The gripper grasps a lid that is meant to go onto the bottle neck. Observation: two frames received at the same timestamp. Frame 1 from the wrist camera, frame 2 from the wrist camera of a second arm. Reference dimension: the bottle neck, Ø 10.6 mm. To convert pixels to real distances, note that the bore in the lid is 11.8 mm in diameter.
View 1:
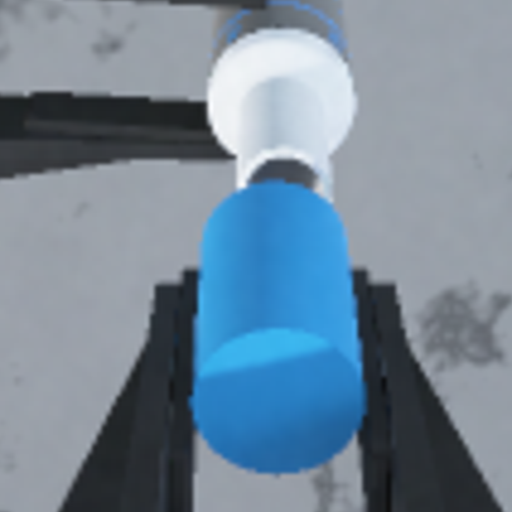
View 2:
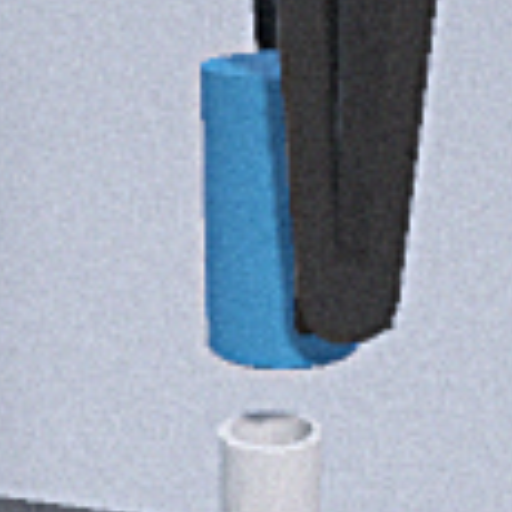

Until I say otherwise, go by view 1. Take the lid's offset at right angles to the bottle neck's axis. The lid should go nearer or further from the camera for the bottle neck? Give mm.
Nearer, 1.0 mm.
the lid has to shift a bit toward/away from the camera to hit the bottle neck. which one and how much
toward, 1.0 mm
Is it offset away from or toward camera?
Away
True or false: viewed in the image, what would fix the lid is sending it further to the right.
True
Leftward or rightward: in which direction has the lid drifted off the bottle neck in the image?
Leftward
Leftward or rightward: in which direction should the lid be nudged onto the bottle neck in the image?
Rightward
